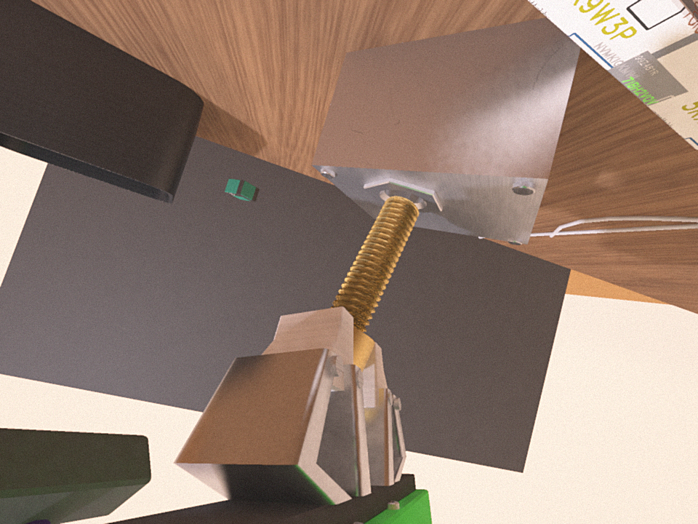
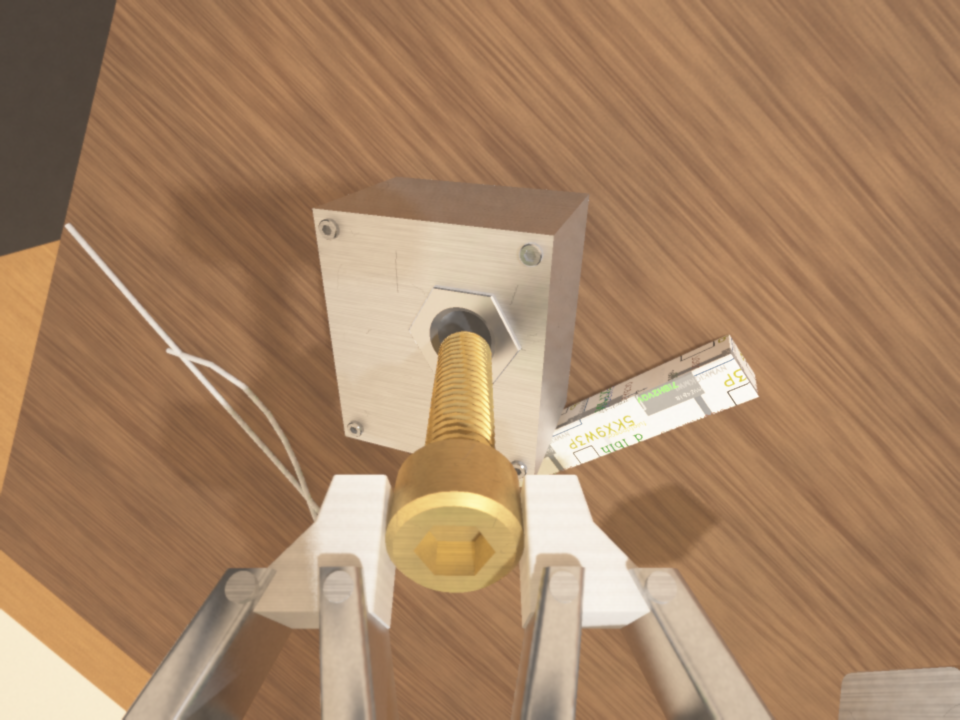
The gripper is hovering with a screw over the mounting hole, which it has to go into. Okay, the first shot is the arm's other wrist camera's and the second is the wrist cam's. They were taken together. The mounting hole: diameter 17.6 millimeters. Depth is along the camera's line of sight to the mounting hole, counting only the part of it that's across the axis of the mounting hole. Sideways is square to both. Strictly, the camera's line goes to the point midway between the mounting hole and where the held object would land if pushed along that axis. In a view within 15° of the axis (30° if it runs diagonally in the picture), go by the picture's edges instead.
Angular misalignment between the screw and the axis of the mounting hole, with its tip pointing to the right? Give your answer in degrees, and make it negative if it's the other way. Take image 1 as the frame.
9

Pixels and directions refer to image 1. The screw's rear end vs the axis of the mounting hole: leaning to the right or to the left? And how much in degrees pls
9° left

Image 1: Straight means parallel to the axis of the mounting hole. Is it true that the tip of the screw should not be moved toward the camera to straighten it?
No

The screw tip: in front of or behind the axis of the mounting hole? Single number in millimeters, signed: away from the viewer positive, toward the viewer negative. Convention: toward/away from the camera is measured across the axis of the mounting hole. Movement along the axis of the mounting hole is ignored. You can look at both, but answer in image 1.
-3

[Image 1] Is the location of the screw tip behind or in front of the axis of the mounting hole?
in front
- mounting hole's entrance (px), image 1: x=402, y=200
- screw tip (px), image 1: x=402, y=207
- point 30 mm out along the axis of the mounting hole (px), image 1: x=384, y=264
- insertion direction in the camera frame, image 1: [0.28, -0.96, 0.07]
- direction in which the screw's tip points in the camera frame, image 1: [0.44, -0.83, 0.36]
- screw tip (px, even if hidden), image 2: x=464, y=354
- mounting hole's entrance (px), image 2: x=461, y=340
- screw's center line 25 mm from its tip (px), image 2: x=462, y=400
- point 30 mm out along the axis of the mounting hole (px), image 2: x=418, y=390
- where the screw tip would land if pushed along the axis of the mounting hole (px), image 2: x=470, y=347
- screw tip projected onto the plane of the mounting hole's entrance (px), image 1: x=404, y=198
